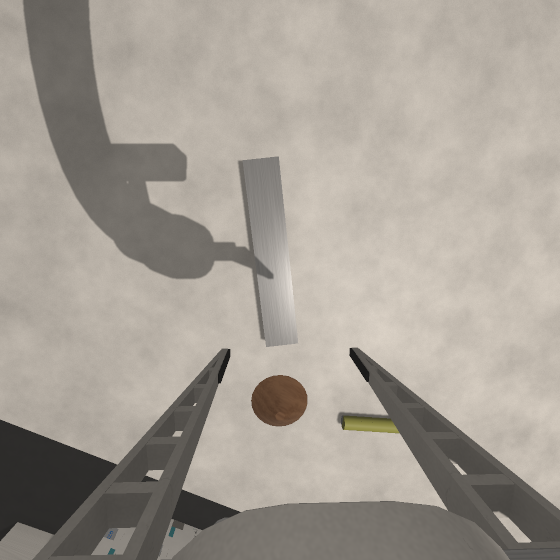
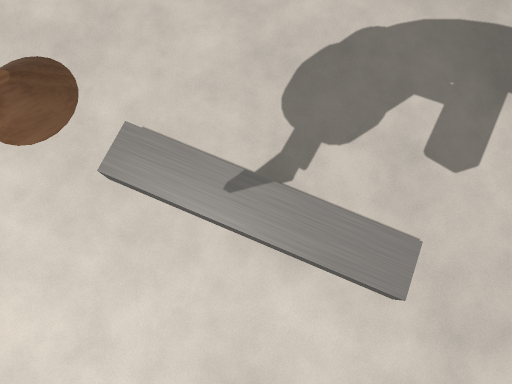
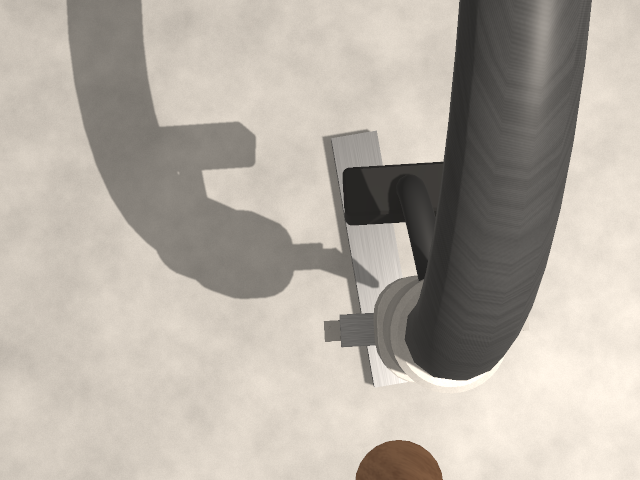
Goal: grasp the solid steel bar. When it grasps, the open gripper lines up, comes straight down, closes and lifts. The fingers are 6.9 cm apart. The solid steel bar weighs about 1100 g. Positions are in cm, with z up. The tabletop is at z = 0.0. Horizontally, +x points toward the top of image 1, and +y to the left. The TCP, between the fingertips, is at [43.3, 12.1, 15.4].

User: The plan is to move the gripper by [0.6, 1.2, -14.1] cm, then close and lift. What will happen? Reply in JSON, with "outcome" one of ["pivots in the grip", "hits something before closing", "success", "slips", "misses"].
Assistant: {"outcome": "pivots in the grip"}
